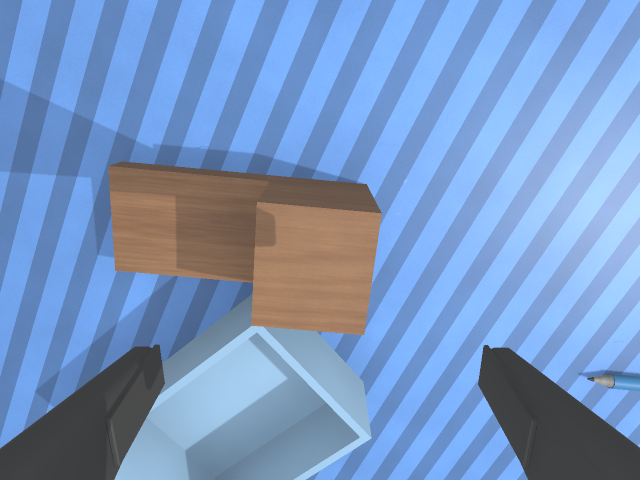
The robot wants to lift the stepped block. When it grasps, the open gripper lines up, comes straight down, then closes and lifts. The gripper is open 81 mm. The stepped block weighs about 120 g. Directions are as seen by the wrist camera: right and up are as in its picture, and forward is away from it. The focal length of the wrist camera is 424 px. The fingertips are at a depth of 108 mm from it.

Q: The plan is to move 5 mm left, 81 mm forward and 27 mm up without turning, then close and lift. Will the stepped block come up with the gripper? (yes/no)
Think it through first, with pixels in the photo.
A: Open fingertips: (219, 251) and (401, 251)
Their height above the table: 33 mm
Way in: clear.
The fingers overlap it by 23 mm from their tips.
Width at the pads: 47 mm
Once gripped, the pads press on it about 5° from head-on.
Weight: about 120 g
Center of mass: (277, 240), 18 mm horizontally from the middle of where it's gripped
The pads can hold that.
Answer: yes
